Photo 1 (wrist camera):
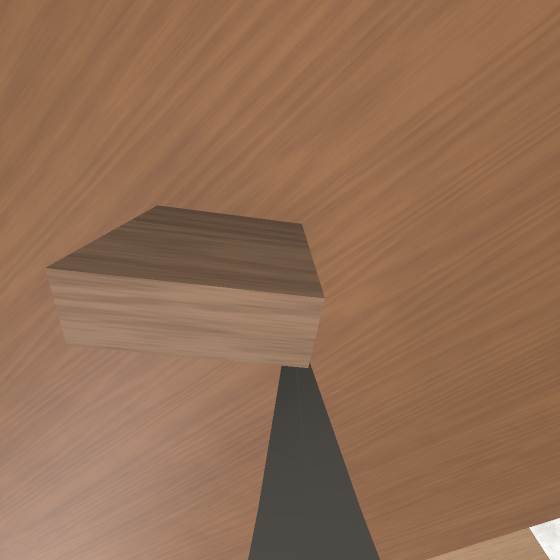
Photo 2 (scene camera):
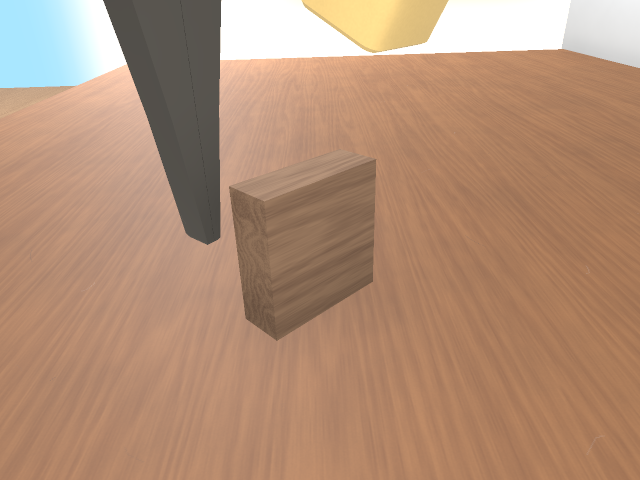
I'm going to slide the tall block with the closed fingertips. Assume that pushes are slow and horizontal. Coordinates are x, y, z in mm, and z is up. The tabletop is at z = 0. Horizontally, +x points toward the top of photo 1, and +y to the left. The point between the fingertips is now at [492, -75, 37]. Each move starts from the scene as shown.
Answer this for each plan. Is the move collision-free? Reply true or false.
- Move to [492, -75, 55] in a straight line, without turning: true
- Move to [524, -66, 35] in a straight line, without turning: false
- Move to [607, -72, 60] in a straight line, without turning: false
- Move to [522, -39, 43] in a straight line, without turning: false
